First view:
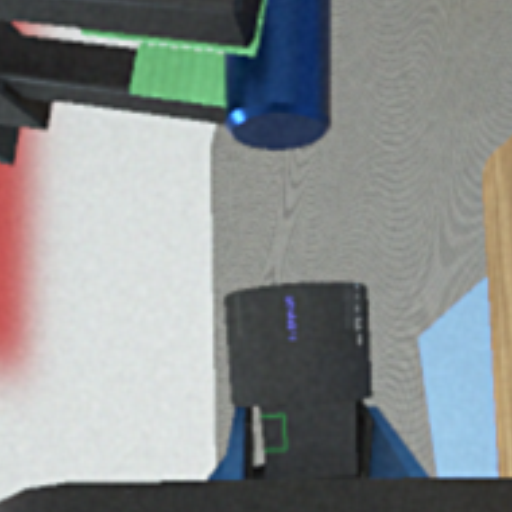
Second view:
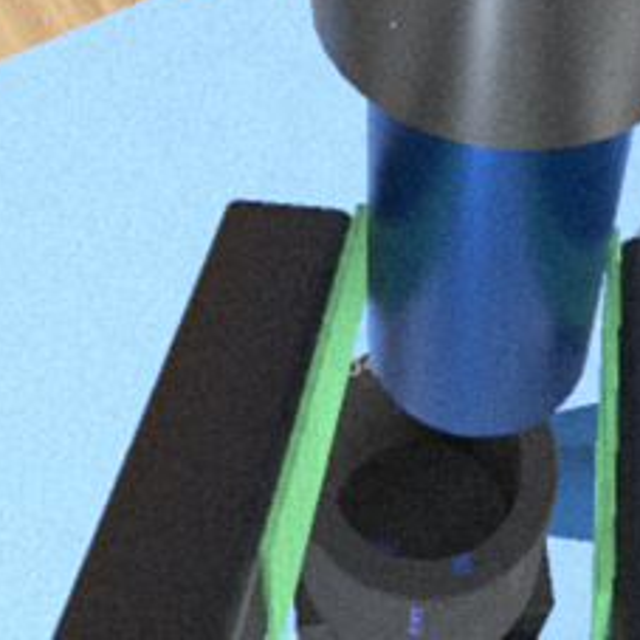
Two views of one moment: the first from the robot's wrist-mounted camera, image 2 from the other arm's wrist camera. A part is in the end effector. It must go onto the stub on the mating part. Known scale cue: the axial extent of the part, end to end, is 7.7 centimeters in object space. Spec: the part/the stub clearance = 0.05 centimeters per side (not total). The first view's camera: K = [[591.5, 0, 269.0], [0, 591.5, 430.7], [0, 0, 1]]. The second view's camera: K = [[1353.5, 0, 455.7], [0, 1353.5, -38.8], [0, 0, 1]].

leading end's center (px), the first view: (295, 292)
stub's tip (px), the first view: (278, 133)
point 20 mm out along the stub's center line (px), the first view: (278, 239)
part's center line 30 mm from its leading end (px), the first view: (303, 437)
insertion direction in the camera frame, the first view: [-0.01, -0.99, -0.10]
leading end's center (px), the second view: (425, 460)
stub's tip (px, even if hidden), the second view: (477, 339)
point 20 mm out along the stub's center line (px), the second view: (467, 444)
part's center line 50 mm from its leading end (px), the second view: (414, 617)
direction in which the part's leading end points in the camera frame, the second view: [0.05, -0.69, -0.72]
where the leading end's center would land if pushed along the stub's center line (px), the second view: (434, 309)
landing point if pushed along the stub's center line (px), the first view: (294, 140)
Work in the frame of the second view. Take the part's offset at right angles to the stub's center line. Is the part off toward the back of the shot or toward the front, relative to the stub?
Toward the back
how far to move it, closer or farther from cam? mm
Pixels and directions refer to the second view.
closer, 2.8 mm
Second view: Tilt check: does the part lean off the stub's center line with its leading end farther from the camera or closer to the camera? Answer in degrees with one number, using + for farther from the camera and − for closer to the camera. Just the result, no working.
-3.1
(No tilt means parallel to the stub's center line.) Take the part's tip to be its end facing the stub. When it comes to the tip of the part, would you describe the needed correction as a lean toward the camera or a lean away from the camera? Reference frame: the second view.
Away
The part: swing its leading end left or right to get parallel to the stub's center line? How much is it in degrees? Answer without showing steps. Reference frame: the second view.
left, 0.5°
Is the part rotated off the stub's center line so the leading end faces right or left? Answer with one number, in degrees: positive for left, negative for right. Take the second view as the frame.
-0.5
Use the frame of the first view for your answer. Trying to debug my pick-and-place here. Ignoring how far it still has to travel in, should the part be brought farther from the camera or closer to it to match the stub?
Closer
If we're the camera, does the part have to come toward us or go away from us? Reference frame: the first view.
toward us
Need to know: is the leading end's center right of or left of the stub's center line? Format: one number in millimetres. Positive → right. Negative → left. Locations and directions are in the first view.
+3.3
